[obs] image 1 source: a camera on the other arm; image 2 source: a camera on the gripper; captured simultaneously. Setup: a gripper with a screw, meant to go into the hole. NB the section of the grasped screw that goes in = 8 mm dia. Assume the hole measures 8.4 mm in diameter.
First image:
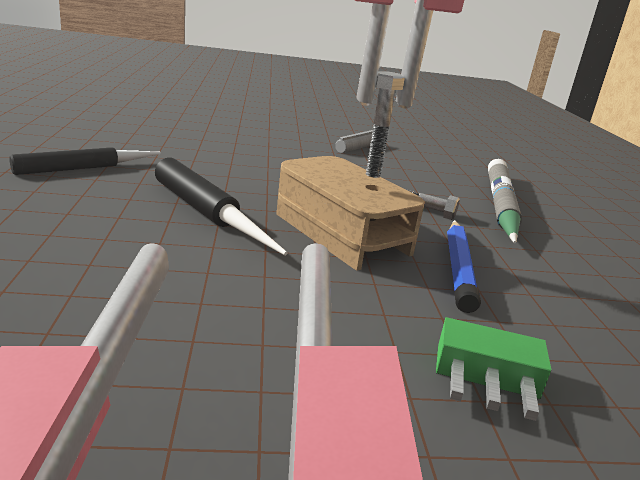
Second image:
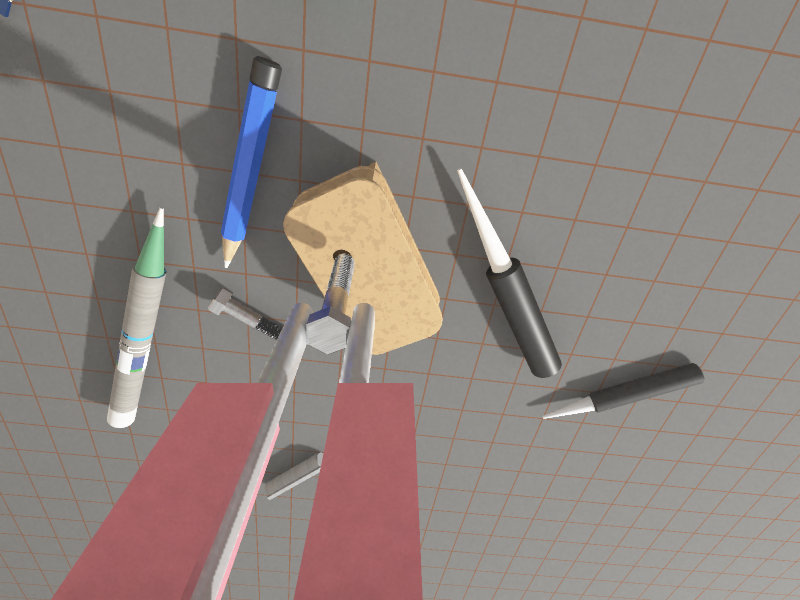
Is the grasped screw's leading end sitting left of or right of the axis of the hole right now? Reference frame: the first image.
left
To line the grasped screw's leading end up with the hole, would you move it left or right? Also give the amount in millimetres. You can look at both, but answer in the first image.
right, 1.1 mm
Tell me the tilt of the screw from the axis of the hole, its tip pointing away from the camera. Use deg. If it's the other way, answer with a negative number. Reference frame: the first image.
0
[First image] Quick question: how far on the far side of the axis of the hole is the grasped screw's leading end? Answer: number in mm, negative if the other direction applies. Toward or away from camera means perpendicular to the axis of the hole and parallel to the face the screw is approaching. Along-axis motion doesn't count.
-2.6
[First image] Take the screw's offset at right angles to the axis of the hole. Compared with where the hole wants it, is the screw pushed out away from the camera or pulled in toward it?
Pulled in
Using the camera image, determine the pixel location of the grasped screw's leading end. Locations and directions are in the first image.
(373, 175)
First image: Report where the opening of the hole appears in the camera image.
(373, 187)
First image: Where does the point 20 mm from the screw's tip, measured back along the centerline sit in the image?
(379, 136)
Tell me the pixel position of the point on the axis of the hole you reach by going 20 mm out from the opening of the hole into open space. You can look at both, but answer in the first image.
(379, 149)
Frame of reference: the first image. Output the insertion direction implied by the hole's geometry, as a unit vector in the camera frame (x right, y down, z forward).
[-0.12, 0.90, 0.43]
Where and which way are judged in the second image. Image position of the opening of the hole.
(342, 258)
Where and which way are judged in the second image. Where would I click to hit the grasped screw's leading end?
(344, 262)
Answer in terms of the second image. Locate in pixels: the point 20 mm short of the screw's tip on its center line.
(338, 287)
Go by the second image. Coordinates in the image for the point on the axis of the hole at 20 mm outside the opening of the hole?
(336, 282)
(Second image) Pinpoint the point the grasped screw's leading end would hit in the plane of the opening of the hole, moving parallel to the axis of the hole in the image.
(346, 254)
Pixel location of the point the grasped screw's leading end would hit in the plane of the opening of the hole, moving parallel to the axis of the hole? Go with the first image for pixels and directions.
(370, 189)
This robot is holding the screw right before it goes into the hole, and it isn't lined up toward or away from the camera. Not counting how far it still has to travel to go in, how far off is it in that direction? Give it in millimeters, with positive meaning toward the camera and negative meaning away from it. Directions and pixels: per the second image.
+2.6 mm
